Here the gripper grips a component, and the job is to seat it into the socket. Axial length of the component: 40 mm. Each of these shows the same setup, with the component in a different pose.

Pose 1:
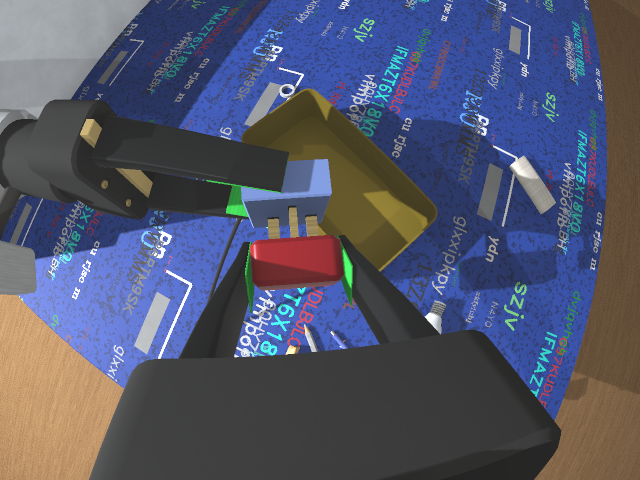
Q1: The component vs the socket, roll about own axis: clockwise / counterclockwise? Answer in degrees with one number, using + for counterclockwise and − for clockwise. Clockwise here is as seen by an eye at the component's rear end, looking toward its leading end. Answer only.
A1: 0.0

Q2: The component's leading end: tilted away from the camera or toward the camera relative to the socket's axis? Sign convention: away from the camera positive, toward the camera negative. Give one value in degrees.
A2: 0.0

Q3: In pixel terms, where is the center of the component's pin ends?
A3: (292, 213)

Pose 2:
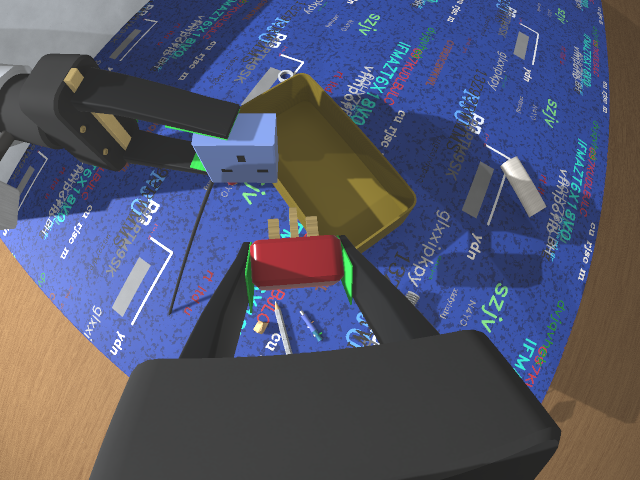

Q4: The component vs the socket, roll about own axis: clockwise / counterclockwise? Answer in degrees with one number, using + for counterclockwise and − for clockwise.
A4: 0.0

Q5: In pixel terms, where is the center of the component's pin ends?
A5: (292, 213)

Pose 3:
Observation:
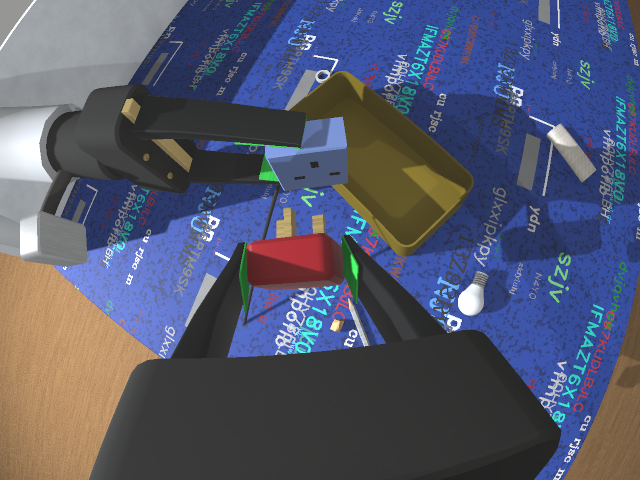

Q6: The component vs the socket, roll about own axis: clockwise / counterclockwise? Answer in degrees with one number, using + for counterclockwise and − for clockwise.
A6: 10.9

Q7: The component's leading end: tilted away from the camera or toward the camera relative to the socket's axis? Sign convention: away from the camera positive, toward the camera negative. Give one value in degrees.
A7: 1.5

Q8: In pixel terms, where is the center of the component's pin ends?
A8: (294, 213)

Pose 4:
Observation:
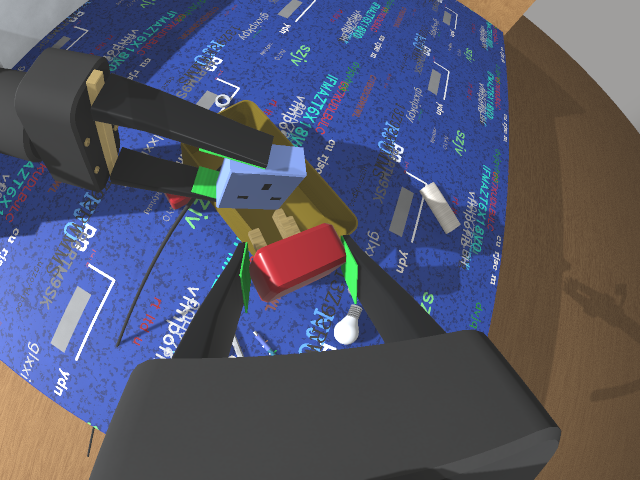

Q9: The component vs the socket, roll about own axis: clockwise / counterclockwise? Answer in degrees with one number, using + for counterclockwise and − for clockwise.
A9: 2.9

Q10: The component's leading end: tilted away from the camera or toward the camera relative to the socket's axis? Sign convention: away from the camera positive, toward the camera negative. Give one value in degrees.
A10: -1.1

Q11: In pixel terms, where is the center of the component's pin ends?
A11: (273, 217)

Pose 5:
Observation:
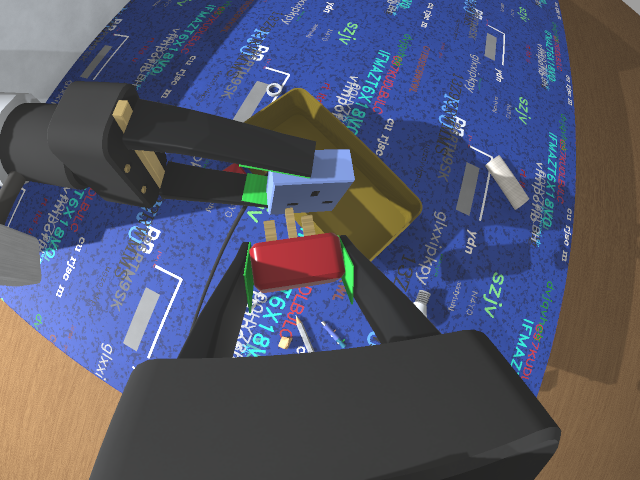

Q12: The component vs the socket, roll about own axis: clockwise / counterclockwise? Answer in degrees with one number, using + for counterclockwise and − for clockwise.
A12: 4.0

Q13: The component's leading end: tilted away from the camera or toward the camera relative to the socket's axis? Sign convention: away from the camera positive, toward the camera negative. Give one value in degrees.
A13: -0.5

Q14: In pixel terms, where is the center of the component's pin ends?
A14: (288, 213)

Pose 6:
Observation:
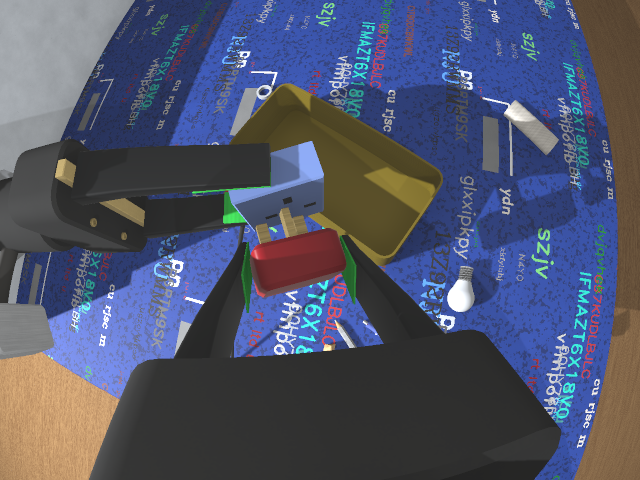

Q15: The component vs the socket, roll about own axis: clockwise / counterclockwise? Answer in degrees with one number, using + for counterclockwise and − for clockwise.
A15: -15.3

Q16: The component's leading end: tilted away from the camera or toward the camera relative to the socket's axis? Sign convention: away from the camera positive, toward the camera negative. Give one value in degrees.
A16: 0.0

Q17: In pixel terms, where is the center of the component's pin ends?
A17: (281, 215)

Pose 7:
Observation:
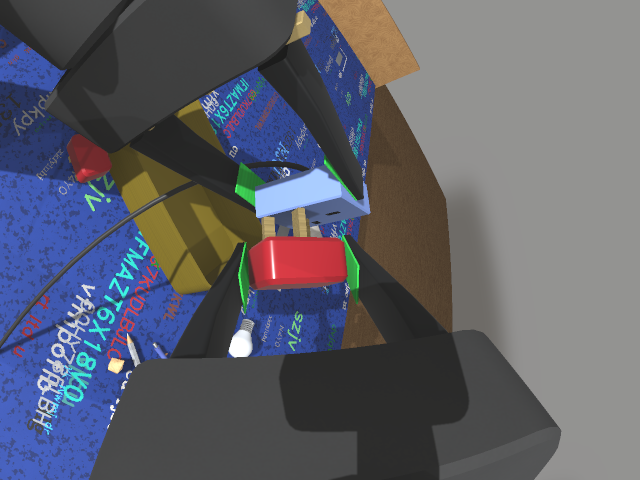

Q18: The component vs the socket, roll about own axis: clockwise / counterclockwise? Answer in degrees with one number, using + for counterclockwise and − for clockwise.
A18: 34.1

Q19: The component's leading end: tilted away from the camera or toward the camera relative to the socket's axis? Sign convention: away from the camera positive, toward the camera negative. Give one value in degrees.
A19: 0.0

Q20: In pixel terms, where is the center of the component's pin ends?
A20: (292, 213)

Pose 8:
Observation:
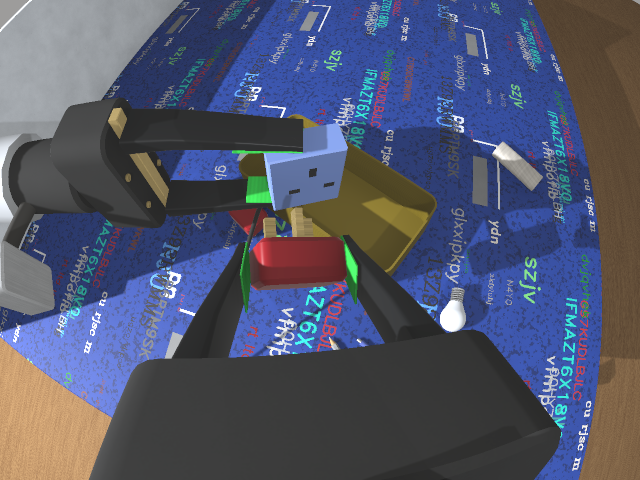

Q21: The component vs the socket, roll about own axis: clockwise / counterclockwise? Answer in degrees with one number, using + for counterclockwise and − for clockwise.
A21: -15.9

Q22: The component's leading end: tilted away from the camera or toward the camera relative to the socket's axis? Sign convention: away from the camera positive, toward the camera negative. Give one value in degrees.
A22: -9.0

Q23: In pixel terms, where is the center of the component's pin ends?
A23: (292, 213)
